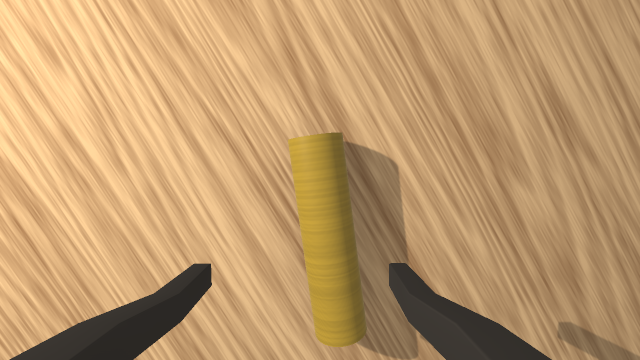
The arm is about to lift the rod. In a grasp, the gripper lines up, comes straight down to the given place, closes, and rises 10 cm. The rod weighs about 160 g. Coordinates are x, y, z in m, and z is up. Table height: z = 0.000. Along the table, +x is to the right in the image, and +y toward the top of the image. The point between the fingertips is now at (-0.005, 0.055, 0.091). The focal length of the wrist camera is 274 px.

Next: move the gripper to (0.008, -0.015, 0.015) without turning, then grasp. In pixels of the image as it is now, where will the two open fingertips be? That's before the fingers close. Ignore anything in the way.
(271, 320) and (380, 320)

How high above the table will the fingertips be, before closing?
0.015 m

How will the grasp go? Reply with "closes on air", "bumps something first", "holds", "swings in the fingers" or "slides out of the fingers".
holds
